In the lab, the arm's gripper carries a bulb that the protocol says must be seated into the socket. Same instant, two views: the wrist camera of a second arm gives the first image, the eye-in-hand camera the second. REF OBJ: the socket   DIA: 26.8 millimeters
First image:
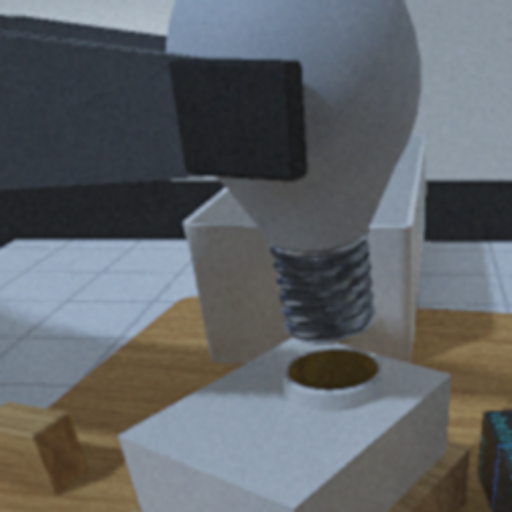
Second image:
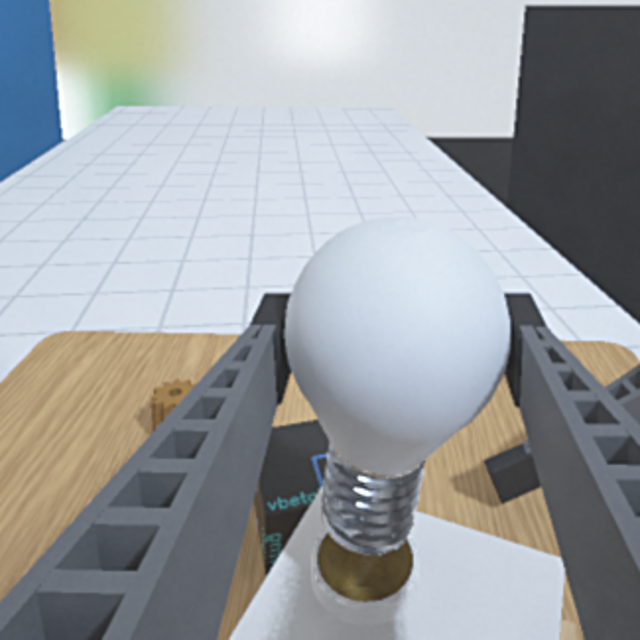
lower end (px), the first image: (330, 324)
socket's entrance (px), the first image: (333, 368)
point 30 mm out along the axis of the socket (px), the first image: (326, 265)
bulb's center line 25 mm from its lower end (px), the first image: (318, 233)
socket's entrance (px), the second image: (365, 556)
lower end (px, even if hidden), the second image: (366, 515)
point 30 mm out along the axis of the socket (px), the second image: (368, 464)
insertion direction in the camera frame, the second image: [-0.03, 0.97, 0.25]
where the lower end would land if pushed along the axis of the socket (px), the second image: (365, 556)
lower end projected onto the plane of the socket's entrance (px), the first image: (333, 368)
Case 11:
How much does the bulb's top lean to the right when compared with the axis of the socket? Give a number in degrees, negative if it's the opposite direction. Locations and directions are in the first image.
-3
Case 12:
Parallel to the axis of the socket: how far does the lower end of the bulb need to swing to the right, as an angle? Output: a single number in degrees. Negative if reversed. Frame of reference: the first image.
-3
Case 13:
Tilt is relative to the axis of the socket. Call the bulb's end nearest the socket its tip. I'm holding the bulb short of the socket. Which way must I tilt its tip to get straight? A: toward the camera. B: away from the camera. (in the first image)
A
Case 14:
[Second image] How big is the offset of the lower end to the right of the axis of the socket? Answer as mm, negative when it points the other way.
0.0
